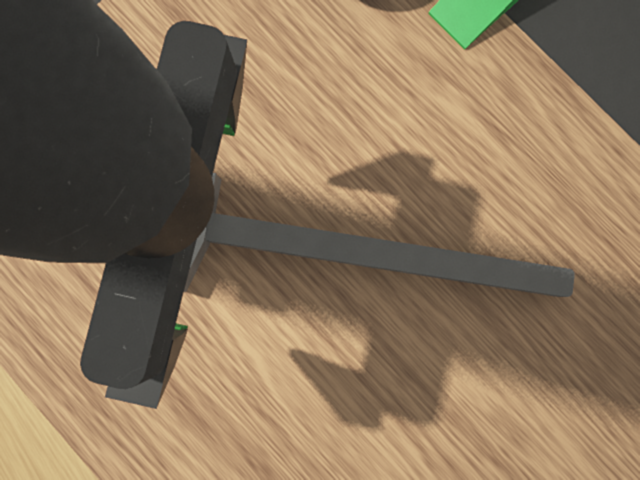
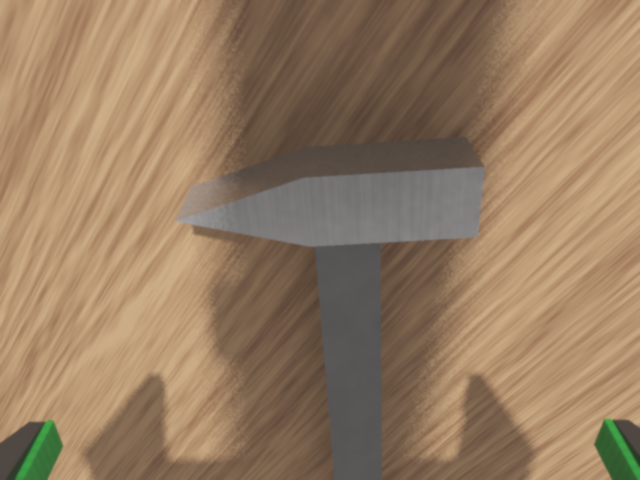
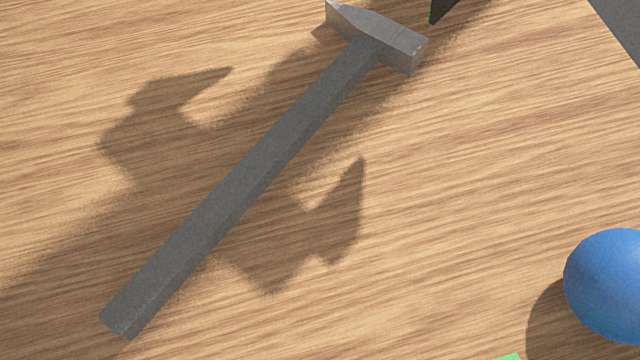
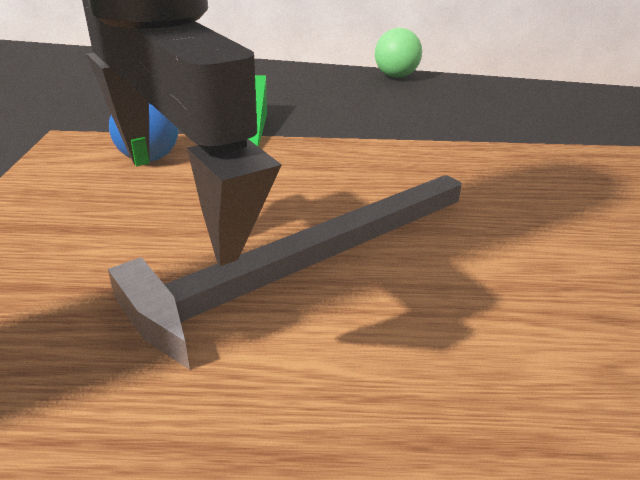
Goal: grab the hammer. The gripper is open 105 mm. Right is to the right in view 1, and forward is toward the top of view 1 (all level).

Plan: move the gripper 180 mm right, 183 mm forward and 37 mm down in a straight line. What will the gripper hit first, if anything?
Nothing
